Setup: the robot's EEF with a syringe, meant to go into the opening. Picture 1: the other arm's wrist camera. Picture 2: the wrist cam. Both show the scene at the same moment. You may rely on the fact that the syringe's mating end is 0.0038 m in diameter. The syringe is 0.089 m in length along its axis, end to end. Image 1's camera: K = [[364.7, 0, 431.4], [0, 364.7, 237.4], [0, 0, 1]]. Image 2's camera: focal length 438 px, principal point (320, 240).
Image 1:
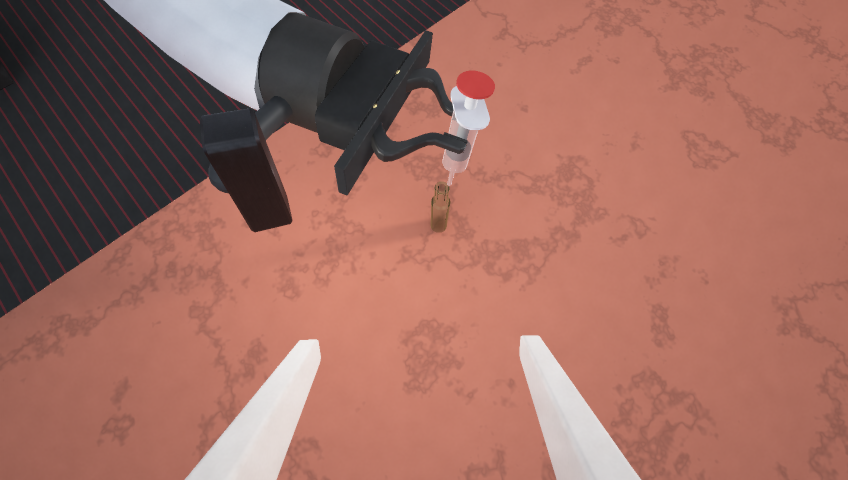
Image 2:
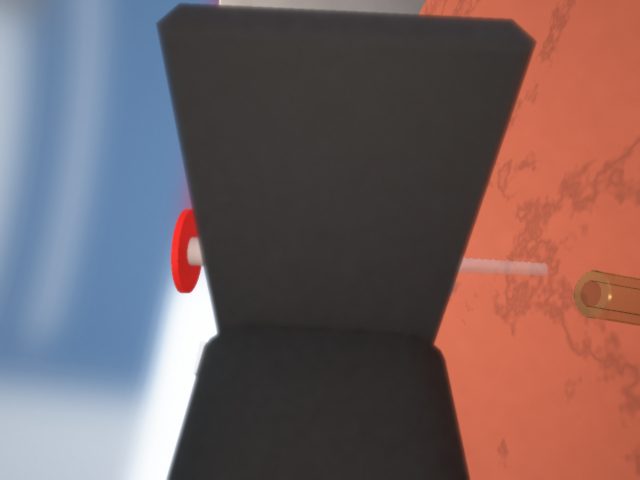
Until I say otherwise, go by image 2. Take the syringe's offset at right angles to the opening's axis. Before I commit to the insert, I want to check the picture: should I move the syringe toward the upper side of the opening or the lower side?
Move it toward the lower side in the picture.
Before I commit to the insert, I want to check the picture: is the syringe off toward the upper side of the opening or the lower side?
It's off toward the upper side in the picture.
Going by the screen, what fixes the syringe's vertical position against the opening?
Bring it lower
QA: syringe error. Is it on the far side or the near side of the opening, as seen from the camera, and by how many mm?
Far side, 4 mm
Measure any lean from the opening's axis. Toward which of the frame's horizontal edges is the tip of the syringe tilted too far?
Toward the top edge
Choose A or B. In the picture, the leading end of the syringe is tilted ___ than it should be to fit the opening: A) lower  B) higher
B
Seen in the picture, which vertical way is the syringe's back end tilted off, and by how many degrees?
Down, 7°
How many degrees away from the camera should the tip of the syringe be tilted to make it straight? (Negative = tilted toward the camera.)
9°
